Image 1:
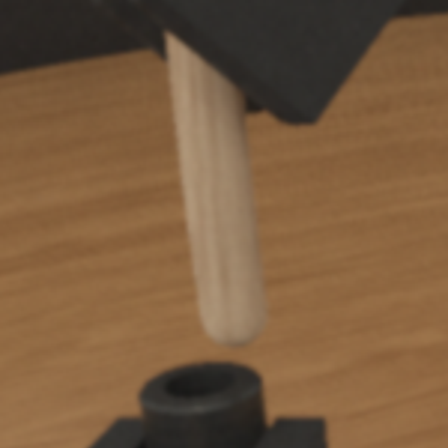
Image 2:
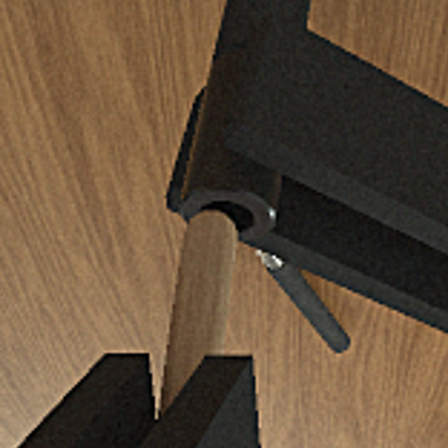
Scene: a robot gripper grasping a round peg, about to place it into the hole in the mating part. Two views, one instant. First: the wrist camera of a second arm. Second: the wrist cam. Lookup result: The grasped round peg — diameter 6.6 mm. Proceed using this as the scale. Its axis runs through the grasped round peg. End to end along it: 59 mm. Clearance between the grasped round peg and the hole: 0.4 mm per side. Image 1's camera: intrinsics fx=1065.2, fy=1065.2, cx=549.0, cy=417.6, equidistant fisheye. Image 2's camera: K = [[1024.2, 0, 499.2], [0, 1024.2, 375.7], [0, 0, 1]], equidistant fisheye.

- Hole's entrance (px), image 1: (199, 383)
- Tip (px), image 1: (238, 344)
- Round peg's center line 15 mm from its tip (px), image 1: (219, 197)
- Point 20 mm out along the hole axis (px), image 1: (176, 182)
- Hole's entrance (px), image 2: (226, 217)
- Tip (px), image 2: (213, 214)
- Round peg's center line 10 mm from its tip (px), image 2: (203, 286)
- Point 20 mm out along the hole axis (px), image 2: (204, 357)
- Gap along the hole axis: 0.3 cm
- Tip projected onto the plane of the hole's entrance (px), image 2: (217, 196)
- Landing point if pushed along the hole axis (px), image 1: (241, 371)
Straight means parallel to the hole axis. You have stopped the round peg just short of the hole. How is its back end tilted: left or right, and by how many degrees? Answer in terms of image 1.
Left, 2°
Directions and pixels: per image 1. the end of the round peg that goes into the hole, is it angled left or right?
right
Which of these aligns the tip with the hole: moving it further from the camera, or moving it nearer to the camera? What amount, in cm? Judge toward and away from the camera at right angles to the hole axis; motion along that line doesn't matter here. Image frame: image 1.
Nearer, 0.2 cm
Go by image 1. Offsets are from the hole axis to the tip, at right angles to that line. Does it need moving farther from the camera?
No.
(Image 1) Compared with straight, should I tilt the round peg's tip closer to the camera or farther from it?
Closer to the camera.
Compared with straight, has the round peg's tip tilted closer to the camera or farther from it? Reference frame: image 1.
Farther from the camera.
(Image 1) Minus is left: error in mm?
4 mm
